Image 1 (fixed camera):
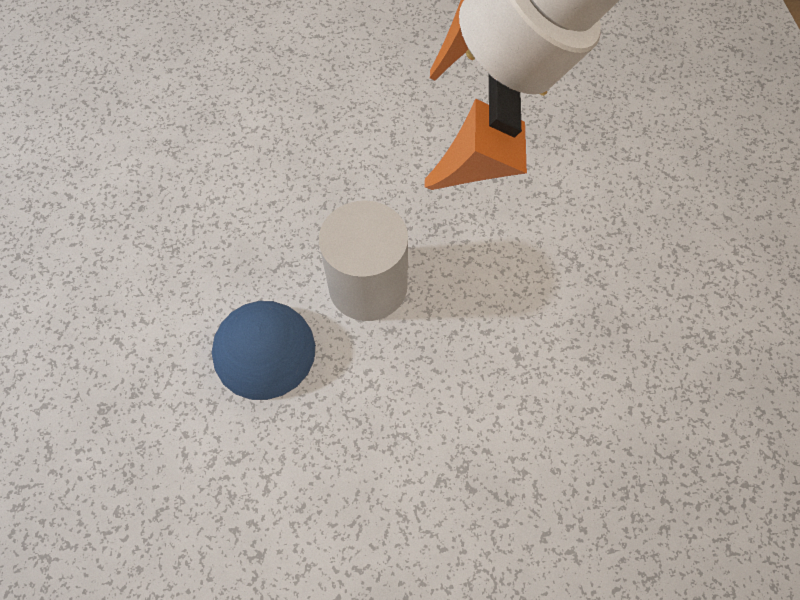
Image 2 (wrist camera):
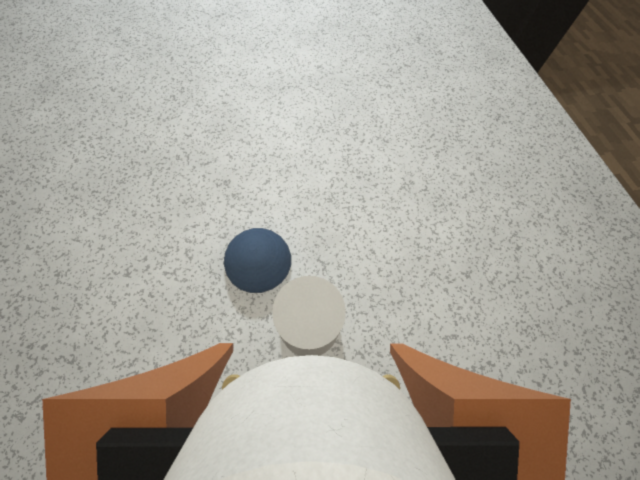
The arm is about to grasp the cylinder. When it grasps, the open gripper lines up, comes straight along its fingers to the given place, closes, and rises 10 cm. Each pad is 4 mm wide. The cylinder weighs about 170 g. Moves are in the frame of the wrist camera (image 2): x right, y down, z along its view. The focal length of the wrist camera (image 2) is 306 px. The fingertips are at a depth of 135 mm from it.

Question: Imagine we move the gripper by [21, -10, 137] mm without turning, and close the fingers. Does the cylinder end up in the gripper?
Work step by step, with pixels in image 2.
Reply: Open fingertips: [300, 282] and [378, 282]
Their height above the table: 57 mm
Way in: a finger hits the cylinder at [295, 286].
Answer: No.
